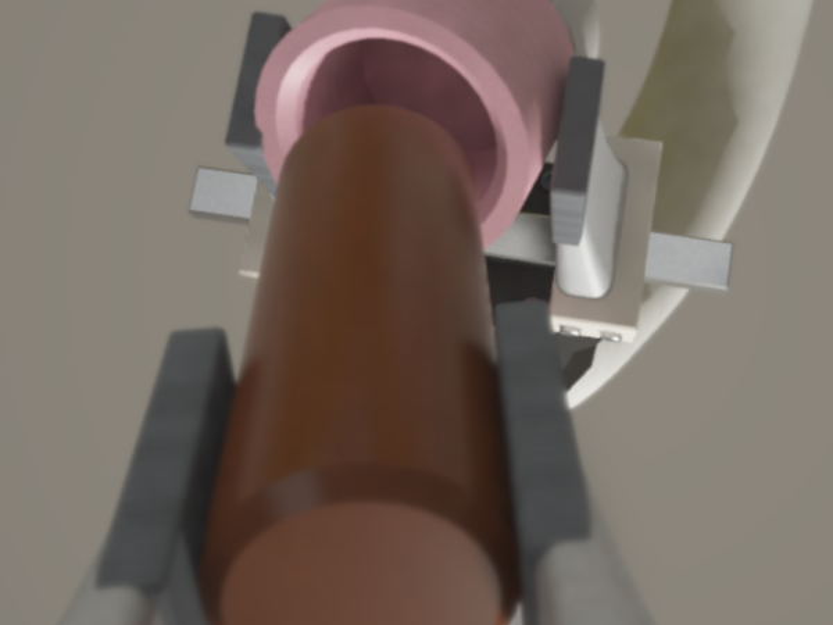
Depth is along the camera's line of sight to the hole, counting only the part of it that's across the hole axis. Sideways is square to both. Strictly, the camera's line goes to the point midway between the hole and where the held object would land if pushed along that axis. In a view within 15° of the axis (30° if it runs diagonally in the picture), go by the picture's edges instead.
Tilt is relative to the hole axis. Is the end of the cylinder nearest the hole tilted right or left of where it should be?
left

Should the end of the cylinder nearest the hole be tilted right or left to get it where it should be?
right

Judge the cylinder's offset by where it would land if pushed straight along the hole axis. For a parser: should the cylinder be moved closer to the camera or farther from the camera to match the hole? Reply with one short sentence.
It should be moved farther from the camera.

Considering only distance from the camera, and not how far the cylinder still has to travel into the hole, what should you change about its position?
Move it farther from the camera

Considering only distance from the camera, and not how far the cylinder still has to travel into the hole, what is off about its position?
It is too close to the camera

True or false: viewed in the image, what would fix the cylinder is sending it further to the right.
False

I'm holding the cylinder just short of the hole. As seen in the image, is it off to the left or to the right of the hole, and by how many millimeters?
To the right, 2 mm

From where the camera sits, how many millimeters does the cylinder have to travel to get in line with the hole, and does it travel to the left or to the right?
2 mm, to the left

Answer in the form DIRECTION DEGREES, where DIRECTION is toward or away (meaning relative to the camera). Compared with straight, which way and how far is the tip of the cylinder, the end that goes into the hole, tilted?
away 15

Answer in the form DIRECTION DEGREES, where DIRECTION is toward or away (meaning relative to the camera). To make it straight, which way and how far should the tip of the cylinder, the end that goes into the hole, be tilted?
toward 15
